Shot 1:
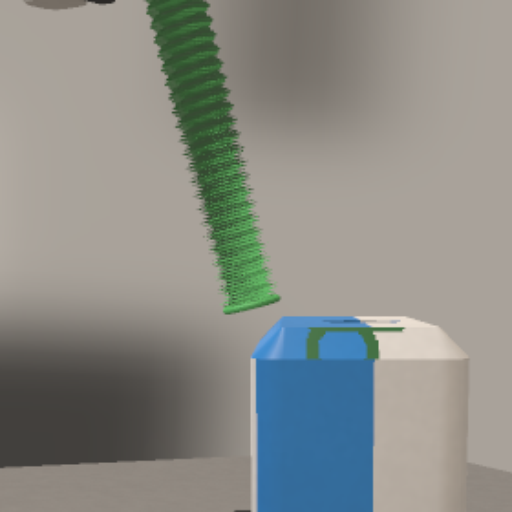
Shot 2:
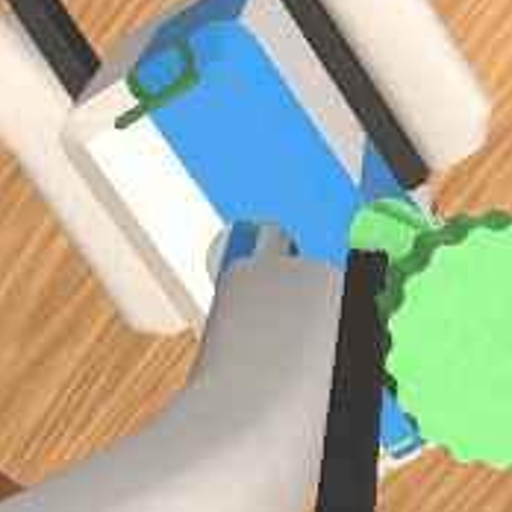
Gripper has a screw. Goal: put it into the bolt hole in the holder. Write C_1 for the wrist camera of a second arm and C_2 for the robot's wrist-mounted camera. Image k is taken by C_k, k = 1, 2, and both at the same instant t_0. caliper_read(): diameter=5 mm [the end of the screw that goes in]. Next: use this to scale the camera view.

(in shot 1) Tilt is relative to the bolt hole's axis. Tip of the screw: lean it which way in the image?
Left
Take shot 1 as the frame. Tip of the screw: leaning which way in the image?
Right
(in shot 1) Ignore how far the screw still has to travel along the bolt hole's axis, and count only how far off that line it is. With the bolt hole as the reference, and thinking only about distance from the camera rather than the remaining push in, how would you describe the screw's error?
Further from the camera than the target
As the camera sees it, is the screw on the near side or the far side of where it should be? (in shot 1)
the far side
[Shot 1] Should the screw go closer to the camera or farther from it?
Closer
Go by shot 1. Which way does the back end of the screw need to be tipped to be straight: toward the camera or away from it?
The back end needs to be tipped away from the camera.
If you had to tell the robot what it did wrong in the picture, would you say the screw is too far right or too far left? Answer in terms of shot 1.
I'd say it's too far left.
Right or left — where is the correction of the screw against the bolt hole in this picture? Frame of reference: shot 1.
Right
